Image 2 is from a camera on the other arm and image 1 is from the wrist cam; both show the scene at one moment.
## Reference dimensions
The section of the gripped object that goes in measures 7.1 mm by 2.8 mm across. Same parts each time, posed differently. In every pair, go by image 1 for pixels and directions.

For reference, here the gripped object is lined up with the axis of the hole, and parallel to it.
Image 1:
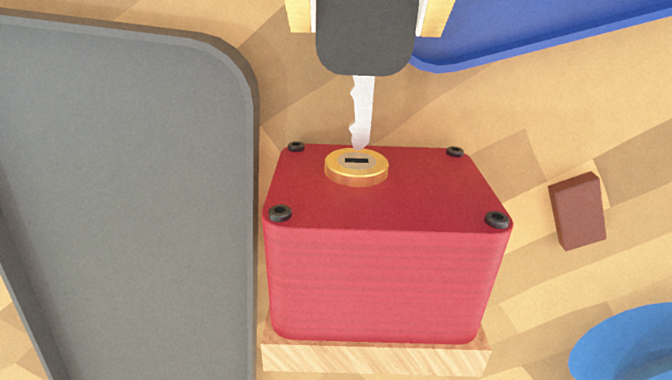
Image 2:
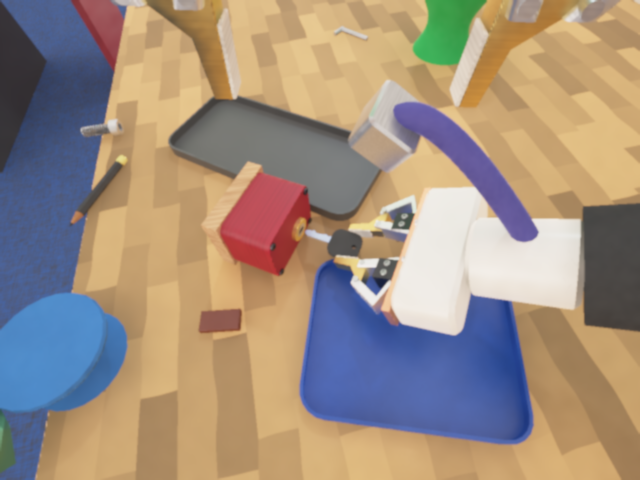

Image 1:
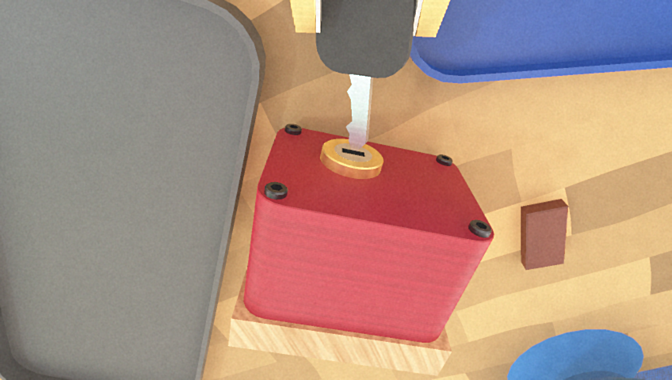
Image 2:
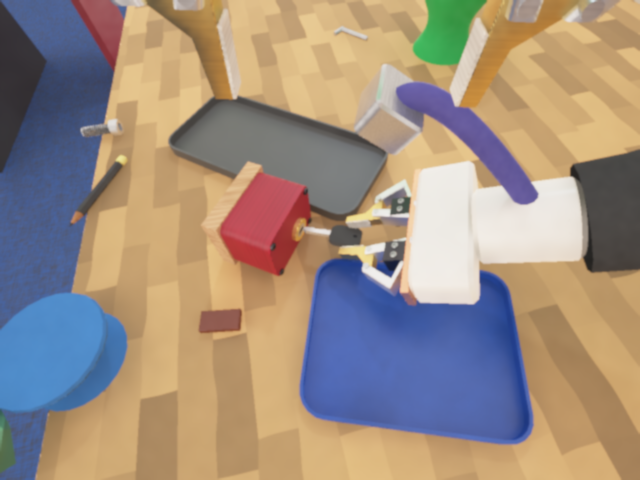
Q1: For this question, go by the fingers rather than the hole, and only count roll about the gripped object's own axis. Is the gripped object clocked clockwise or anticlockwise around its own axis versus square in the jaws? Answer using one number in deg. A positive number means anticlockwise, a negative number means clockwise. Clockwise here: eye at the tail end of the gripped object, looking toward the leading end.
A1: -23
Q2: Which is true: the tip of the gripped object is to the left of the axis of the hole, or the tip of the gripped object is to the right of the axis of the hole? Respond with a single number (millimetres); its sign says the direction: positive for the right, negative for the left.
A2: +0.5
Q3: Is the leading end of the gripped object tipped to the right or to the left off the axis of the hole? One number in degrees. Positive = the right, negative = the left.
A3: +10
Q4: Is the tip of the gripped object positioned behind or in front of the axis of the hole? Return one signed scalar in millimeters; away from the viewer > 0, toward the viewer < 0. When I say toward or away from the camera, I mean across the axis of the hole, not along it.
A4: -3.2
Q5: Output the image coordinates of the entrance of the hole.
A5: (353, 152)
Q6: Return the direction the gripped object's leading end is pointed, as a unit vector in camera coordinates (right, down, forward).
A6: [-0.03, 0.86, 0.51]

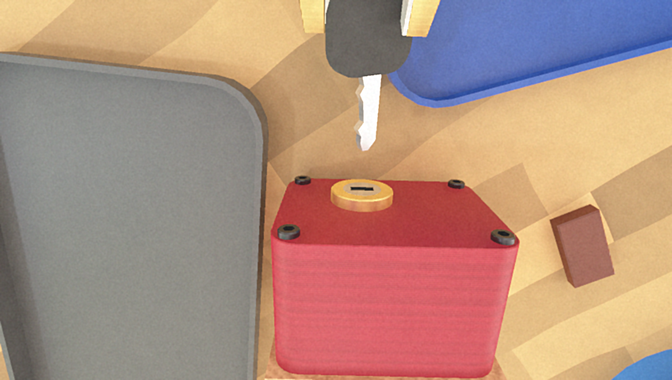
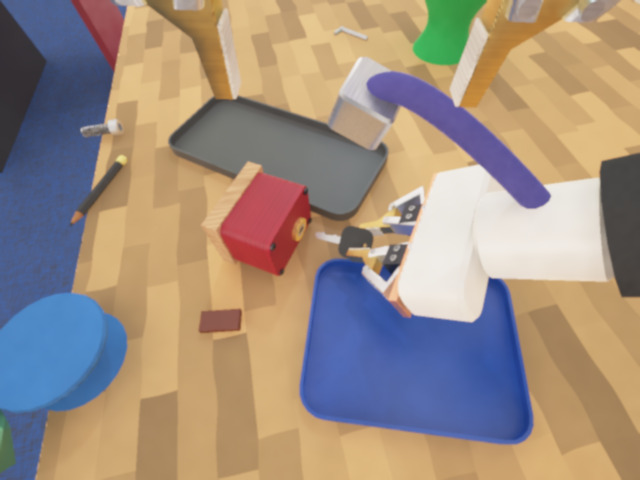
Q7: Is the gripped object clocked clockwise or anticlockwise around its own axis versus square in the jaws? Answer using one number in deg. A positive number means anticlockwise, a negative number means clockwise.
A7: +32
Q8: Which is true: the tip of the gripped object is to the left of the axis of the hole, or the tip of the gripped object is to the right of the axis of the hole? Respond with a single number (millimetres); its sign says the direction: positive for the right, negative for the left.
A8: -0.4
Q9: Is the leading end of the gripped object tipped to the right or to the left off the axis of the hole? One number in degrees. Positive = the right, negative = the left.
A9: -1
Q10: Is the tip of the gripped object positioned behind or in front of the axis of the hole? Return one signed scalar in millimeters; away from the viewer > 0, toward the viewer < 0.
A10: -1.3
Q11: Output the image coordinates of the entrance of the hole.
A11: (361, 188)
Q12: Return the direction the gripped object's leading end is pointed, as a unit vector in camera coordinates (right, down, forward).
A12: [-0.03, 0.86, 0.51]

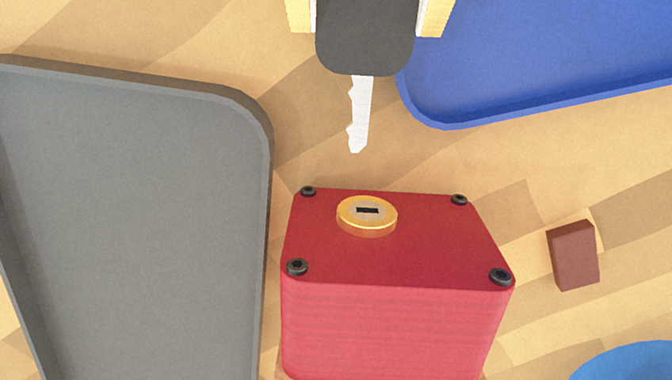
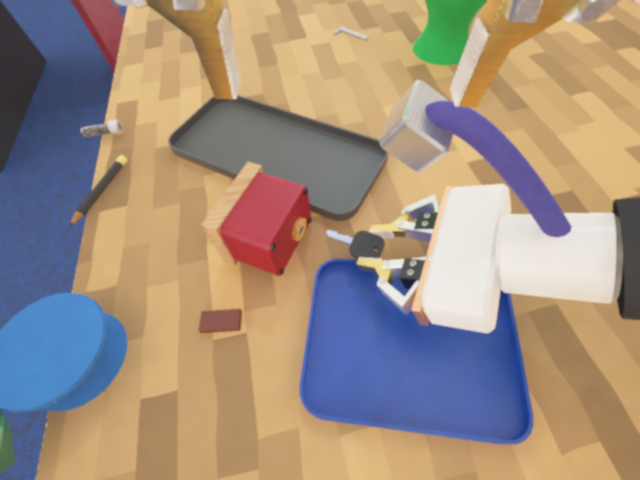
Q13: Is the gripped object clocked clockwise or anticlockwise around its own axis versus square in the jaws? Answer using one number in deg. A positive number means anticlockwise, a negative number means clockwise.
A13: 0
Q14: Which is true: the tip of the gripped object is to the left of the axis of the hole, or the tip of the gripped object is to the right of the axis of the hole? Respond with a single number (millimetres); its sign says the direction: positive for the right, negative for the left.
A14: -6.4
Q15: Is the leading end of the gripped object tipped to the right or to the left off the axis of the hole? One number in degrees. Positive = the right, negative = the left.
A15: 0
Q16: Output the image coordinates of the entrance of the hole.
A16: (367, 210)
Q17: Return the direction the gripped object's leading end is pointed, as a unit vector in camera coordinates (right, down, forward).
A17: [-0.06, 0.89, 0.46]

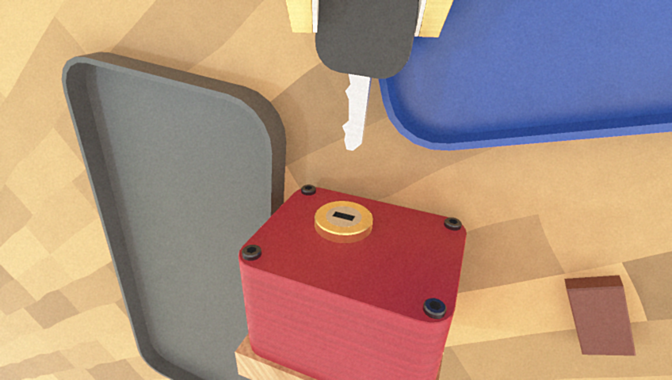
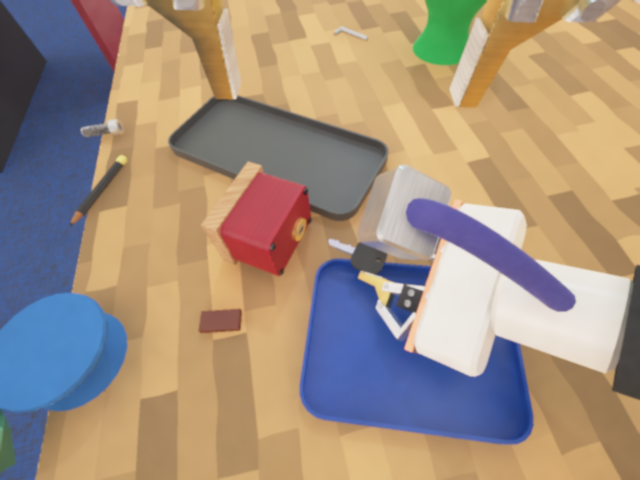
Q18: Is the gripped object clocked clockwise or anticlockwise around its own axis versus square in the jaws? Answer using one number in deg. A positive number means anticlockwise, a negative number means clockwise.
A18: -17
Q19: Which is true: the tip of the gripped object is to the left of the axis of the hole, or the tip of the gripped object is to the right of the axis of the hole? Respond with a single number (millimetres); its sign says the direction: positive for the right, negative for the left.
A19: +1.2
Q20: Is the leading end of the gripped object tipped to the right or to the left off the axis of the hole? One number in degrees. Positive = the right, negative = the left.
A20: -3
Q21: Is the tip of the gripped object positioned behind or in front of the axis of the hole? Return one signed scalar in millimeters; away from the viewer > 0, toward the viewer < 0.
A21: -0.5
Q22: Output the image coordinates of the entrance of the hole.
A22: (343, 216)
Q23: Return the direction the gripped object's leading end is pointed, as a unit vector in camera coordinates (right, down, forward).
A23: [-0.08, 0.85, 0.51]
